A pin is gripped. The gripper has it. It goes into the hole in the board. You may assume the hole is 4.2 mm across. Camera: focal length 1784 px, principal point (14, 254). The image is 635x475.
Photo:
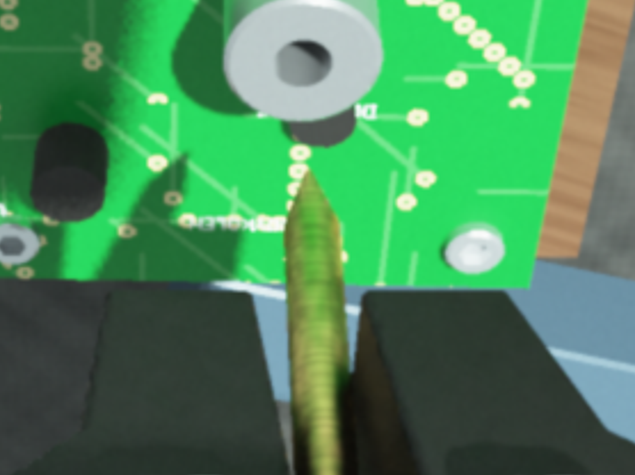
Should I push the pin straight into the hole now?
Yes. It's lined up and straight, so guide it straight in.

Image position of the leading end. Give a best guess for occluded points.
(308, 172)

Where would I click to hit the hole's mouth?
(302, 63)

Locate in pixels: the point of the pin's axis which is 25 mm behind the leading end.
(325, 463)

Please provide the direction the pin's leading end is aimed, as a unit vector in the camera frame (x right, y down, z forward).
[0.08, -0.68, 0.72]

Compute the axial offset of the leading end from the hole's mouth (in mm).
12 mm

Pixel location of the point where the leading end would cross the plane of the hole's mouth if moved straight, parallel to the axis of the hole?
(301, 61)

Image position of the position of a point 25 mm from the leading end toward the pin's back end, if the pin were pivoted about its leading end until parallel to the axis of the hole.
(325, 464)
